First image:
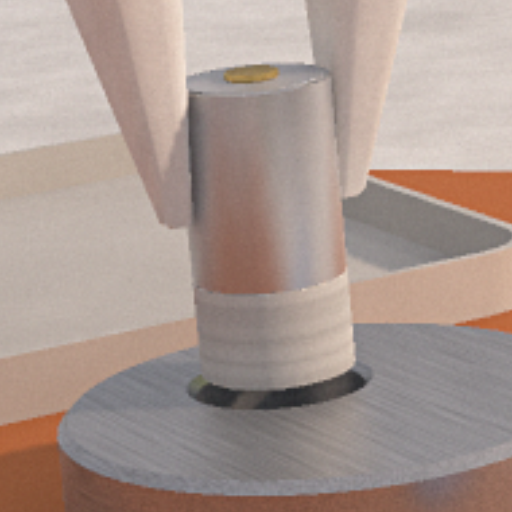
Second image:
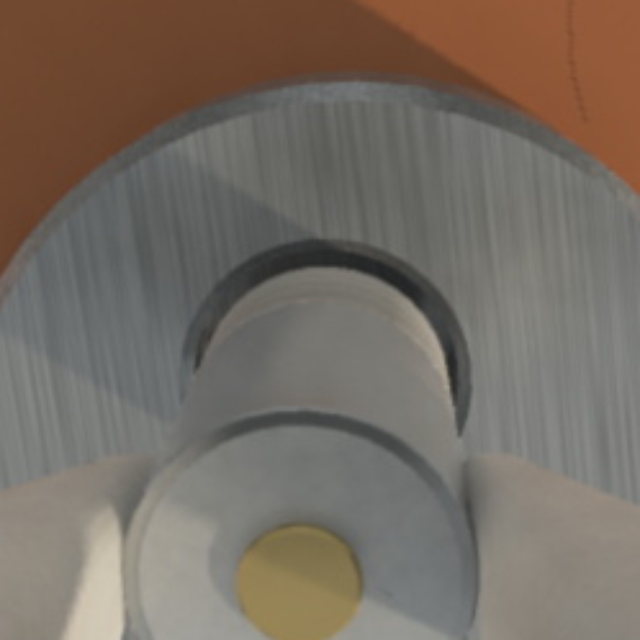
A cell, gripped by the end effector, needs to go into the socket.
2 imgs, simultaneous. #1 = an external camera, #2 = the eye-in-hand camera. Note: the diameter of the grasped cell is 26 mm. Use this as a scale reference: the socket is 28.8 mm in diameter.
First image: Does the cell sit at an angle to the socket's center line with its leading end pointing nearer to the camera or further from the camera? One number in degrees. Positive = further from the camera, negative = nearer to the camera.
0.1
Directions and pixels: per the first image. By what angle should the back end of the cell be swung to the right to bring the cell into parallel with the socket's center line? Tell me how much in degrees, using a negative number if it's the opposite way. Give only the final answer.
0.1
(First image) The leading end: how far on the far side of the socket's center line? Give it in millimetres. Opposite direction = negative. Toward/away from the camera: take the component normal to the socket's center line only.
0.3
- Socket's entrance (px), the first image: (280, 381)
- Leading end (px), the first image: (278, 368)
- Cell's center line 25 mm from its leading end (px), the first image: (265, 225)
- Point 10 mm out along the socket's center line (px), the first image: (275, 324)
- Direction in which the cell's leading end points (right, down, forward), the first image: [0.09, 0.97, 0.24]
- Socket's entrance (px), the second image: (325, 382)
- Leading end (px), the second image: (325, 385)
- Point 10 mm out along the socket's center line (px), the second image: (322, 410)
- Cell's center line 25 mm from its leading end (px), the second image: (315, 464)
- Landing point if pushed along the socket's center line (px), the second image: (325, 380)
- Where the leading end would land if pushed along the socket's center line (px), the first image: (279, 380)
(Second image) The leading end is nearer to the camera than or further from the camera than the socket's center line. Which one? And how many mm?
0.3 mm nearer
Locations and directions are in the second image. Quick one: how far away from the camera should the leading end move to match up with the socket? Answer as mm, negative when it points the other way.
0.3
